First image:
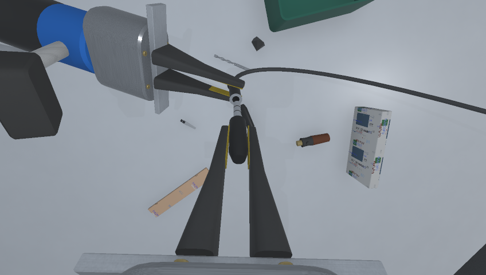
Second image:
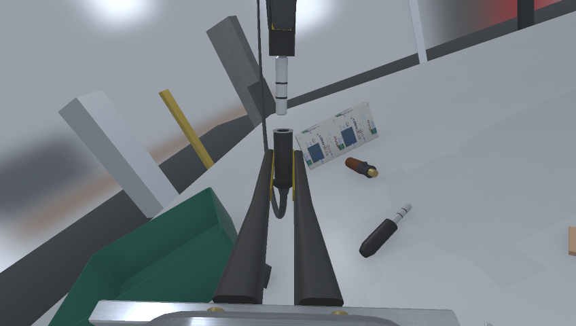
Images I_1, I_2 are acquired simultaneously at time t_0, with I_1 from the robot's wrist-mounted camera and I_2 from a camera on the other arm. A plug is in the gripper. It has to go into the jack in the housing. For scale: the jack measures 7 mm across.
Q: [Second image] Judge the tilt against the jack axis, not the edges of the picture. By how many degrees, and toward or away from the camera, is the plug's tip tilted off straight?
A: 2.7 degrees, away from the camera.
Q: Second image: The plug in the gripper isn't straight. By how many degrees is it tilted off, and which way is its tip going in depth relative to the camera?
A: 2.7°, tip away from the camera
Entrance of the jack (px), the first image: (235, 99)
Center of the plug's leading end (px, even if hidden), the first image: (236, 103)
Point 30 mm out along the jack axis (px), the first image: (238, 116)
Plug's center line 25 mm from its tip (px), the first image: (237, 118)
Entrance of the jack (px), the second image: (283, 130)
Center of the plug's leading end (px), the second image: (281, 114)
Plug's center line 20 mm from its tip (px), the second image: (281, 76)
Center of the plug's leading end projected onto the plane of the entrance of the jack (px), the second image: (281, 130)
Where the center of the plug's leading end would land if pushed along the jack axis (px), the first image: (236, 98)
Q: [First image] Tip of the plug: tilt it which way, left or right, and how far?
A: 3.0° to the left
